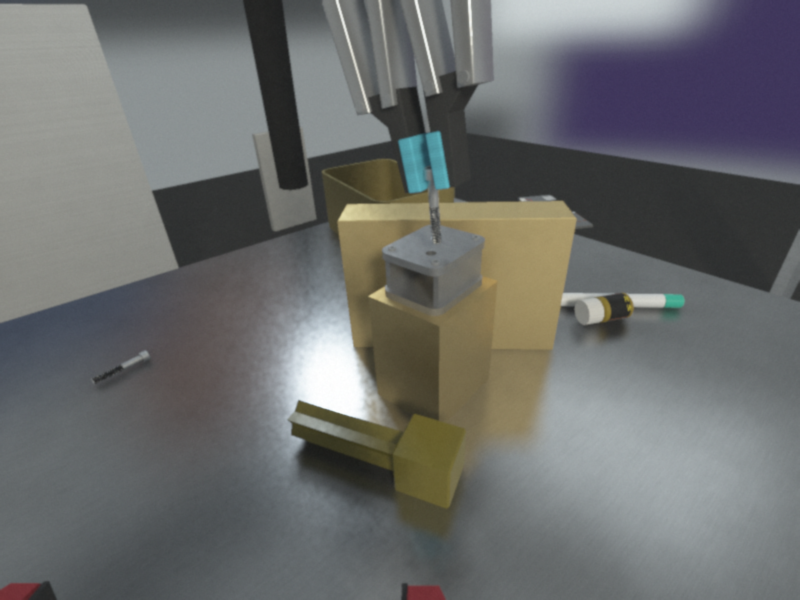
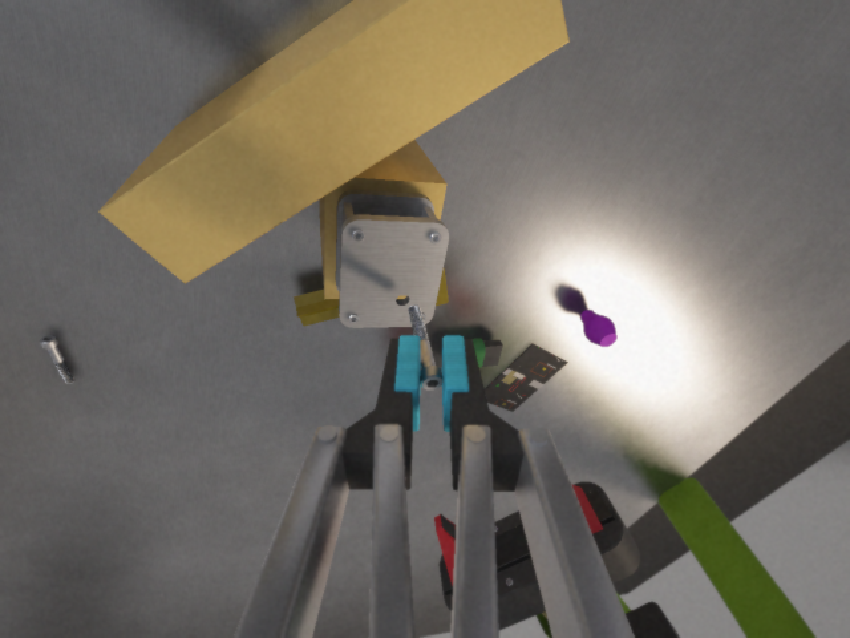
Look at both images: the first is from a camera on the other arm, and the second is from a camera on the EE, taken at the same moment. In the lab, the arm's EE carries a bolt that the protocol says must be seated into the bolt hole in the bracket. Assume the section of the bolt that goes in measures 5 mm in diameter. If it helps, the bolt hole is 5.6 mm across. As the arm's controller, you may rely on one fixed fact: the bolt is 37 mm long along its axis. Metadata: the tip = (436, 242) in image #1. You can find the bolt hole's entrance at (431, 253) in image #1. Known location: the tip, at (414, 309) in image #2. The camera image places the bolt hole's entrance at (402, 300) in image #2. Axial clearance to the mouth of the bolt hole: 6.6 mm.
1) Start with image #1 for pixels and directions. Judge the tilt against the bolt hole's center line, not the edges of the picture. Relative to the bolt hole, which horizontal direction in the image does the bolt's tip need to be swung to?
Left

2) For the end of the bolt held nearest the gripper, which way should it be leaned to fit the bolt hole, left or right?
right

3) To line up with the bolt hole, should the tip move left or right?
Left

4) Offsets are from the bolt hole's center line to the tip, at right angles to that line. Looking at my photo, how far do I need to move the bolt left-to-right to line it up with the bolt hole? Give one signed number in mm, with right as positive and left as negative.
-3 mm

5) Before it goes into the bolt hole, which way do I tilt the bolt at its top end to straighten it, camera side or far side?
Far side

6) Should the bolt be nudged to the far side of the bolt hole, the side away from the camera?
Yes

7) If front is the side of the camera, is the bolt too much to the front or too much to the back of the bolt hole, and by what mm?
Too much to the front, 2 mm.

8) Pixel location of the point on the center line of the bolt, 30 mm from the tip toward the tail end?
(432, 183)

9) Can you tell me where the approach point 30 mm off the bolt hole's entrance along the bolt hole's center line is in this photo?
(430, 195)

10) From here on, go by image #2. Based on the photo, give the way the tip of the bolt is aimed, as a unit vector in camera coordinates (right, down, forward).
[-0.17, -0.68, 0.72]

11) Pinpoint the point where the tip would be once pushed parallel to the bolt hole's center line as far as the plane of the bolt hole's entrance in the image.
(411, 299)

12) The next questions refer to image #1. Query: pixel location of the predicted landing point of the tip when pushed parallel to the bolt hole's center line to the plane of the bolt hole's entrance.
(436, 254)
